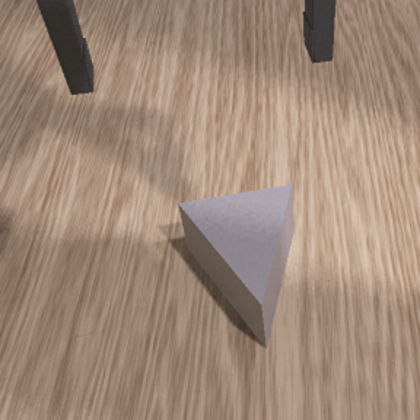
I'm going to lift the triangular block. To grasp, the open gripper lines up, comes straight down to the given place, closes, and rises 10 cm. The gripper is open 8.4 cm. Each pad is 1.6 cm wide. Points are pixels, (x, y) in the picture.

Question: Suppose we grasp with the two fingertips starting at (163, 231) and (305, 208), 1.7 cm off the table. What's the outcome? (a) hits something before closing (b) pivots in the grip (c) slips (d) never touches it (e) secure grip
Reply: e
